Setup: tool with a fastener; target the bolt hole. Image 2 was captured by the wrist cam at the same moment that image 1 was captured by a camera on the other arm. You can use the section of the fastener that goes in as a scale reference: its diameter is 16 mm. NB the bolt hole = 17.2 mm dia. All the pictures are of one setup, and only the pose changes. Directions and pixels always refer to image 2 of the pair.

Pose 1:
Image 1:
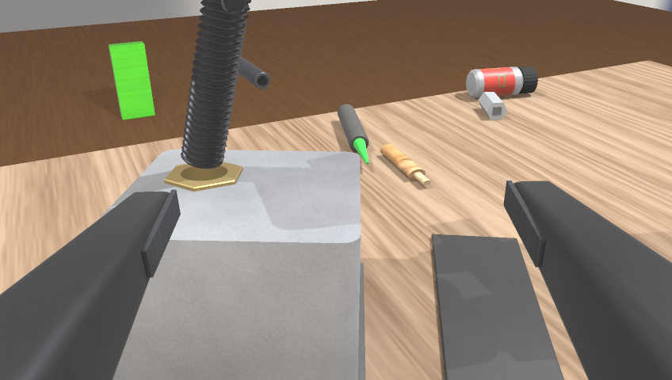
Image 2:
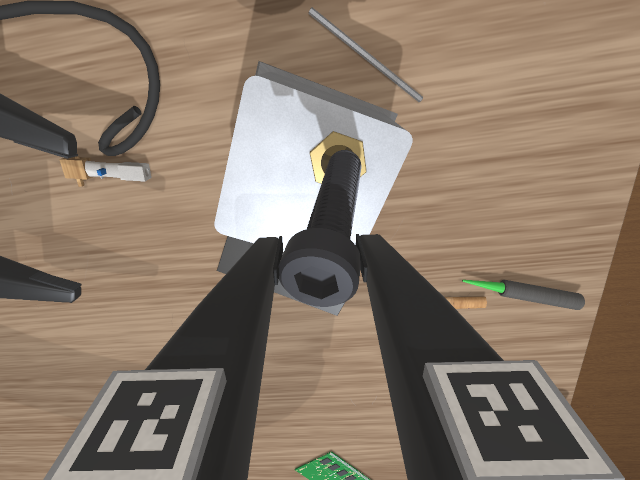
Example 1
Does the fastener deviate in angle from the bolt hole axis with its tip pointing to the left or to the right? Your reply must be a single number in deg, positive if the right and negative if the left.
14
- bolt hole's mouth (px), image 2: [338, 162]
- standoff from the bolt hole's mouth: 4.4 mm

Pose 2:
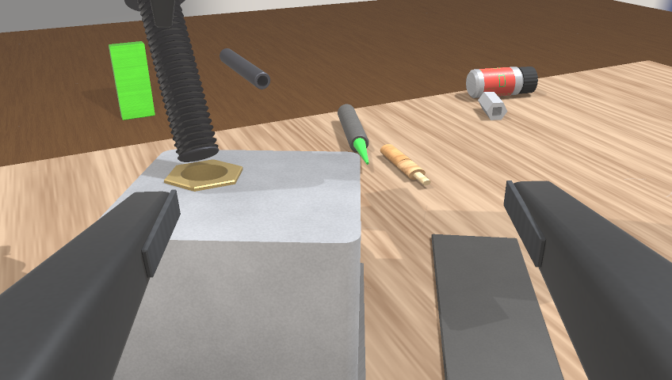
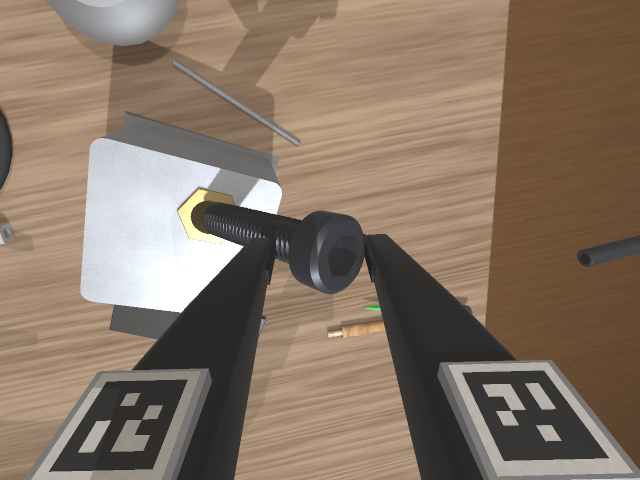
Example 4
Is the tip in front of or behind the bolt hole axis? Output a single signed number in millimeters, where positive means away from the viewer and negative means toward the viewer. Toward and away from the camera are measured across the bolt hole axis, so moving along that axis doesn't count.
-2.3
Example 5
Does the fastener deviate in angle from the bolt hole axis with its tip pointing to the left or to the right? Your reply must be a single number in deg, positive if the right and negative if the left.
-29
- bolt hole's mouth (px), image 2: [209, 217]
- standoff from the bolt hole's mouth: 5.1 mm
